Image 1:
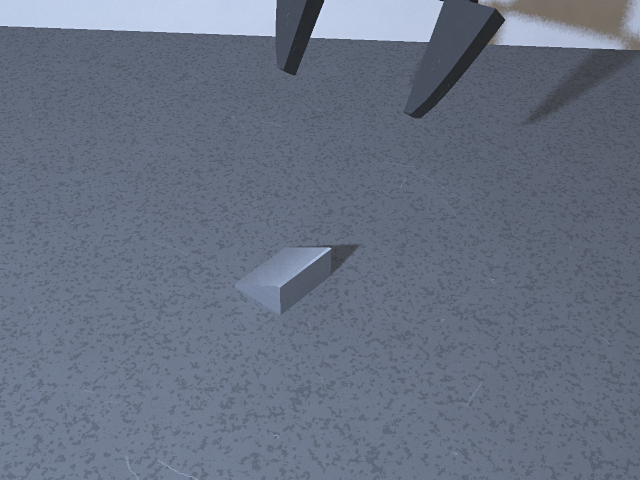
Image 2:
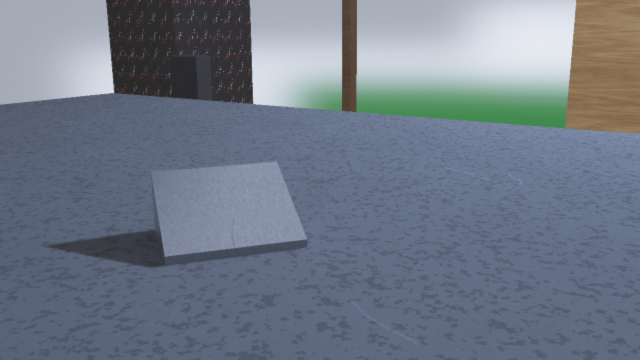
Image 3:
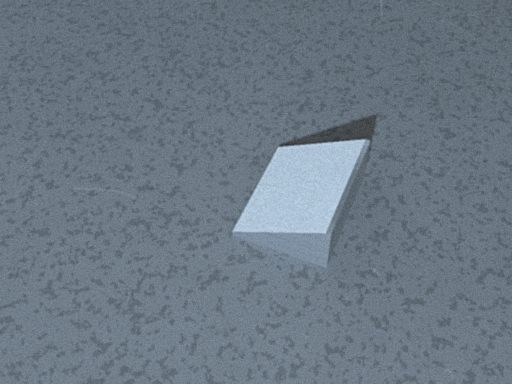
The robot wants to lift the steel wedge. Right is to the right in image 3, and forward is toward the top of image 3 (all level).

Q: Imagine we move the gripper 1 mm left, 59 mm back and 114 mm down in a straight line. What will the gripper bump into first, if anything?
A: The table
